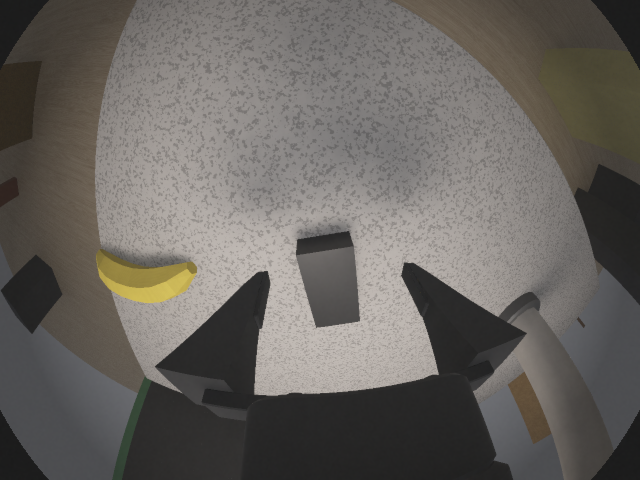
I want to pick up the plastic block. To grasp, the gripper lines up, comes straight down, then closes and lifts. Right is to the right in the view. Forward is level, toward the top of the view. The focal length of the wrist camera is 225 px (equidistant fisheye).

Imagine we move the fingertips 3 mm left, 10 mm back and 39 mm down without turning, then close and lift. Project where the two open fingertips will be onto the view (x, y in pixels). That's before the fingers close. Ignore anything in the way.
(274, 252) and (376, 247)

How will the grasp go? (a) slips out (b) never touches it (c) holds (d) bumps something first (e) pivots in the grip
c
